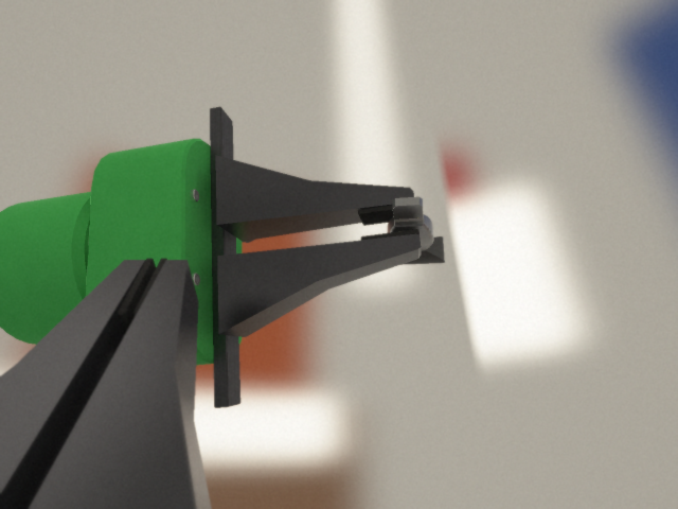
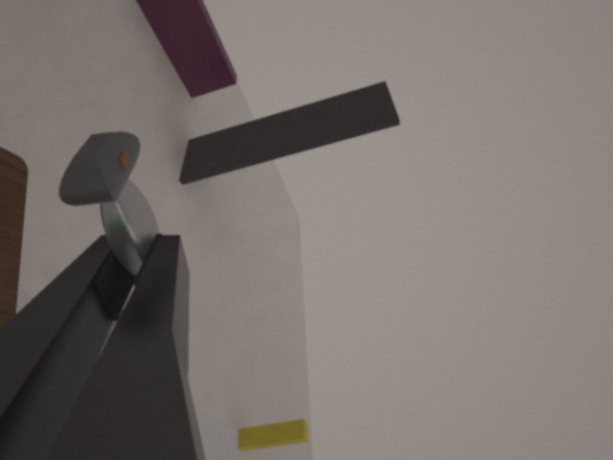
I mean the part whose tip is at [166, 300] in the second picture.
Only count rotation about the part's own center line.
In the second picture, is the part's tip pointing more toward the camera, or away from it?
Away
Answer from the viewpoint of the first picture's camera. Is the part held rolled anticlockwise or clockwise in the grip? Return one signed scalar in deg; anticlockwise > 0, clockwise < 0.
-5
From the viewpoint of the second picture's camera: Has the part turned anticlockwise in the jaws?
Yes
